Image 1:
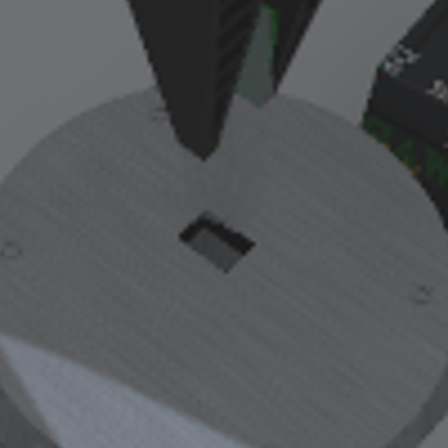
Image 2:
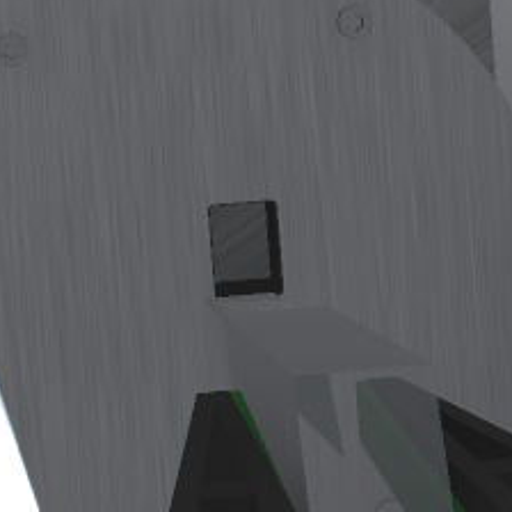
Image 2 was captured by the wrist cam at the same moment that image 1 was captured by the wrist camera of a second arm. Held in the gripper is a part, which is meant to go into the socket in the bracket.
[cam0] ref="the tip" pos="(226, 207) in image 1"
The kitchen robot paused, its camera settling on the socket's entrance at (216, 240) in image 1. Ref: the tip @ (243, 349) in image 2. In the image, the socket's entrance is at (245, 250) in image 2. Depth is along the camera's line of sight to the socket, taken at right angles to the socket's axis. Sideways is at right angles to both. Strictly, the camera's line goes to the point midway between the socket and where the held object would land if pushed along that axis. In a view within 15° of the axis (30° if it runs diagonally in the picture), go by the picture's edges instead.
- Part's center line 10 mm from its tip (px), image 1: (223, 170)
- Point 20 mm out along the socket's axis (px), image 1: (224, 184)
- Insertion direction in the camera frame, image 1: [0.05, 0.46, 0.89]
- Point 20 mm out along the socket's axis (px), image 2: (280, 301)
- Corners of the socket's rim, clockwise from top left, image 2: (209, 206), (274, 201), (282, 293), (217, 298)
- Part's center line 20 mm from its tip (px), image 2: (287, 392)
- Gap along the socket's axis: 2.21 cm
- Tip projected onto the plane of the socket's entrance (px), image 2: (211, 285)
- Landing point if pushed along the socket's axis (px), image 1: (217, 268)
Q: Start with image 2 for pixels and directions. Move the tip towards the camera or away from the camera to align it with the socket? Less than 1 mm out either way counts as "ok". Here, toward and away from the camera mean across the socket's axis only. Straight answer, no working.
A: Towards
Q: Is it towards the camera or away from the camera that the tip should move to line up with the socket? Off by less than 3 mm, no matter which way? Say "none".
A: none
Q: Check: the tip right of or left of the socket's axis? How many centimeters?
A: 0.67 cm left
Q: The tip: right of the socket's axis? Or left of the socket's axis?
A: Left
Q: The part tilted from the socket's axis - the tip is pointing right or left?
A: Left
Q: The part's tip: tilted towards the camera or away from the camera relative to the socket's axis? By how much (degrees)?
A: 9° away
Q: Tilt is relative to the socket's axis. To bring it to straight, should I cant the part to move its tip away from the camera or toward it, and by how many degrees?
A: Tip toward the camera, 9°
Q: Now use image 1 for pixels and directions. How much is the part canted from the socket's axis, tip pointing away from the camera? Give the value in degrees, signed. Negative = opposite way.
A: -7
